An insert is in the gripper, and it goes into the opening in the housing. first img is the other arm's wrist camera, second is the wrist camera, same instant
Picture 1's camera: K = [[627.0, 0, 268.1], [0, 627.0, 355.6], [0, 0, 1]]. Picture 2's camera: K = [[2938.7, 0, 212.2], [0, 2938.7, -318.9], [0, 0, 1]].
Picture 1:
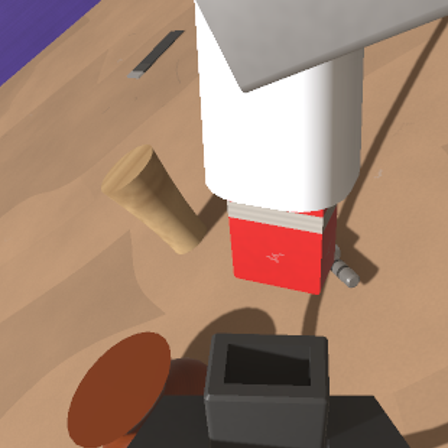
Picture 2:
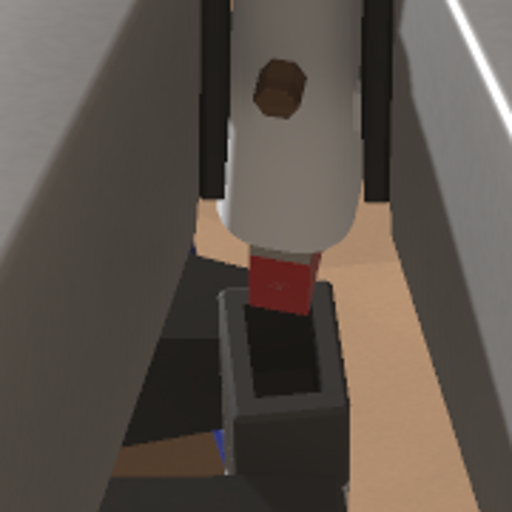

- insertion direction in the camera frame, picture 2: [0.02, 0.73, 0.69]
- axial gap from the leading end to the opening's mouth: 11.4 mm
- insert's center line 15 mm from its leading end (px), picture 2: (292, 132)
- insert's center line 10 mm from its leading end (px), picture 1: (282, 159)
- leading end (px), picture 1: (284, 271)
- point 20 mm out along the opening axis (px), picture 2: (281, 180)
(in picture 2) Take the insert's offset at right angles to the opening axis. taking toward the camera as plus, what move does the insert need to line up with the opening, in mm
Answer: -1.3 mm
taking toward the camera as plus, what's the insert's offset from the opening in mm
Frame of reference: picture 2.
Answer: +1.3 mm
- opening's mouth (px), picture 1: (268, 364)
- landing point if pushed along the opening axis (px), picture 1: (282, 362)
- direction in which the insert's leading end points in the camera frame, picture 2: [0.00, 0.75, 0.66]
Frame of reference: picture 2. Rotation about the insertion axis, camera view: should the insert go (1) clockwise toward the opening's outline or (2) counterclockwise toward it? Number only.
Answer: 2
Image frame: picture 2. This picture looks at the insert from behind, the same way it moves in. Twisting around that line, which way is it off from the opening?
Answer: Clockwise.
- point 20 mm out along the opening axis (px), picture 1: (267, 181)
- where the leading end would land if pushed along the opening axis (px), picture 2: (288, 363)
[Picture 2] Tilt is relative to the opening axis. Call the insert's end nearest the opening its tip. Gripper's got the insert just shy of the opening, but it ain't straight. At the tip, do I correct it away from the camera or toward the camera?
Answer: Away
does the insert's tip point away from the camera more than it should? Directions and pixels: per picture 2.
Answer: no
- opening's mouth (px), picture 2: (283, 347)
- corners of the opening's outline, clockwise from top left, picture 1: (228, 343), (310, 345), (310, 386), (223, 383)
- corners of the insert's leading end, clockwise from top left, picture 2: (268, 225), (326, 235), (308, 317), (248, 307)
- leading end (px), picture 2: (288, 271)
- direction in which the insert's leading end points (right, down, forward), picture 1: [0.03, 0.69, 0.73]
